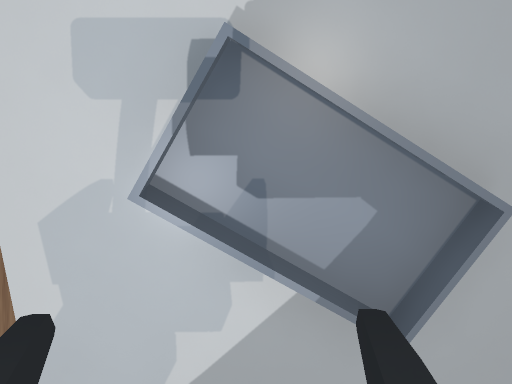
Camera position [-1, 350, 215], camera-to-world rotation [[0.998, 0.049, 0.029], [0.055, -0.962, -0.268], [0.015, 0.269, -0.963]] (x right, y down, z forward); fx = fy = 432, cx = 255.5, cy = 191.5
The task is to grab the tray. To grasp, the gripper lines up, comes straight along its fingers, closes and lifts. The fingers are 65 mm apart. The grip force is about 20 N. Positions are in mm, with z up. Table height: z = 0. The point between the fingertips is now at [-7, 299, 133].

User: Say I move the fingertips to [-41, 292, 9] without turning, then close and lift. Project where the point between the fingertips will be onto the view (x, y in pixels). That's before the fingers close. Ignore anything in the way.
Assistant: [162, 190]

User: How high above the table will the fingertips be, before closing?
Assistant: 9 mm

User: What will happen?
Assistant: It's held firmly, and lifts cleanly.

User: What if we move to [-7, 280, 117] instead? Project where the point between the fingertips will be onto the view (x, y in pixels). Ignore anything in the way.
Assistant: [210, 348]

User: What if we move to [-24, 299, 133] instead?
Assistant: [128, 315]

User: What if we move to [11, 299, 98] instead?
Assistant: [282, 255]

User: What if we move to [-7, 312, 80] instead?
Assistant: [222, 191]

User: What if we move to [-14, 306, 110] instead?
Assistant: [190, 243]

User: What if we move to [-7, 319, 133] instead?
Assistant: [207, 232]

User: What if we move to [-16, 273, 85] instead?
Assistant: [193, 307]
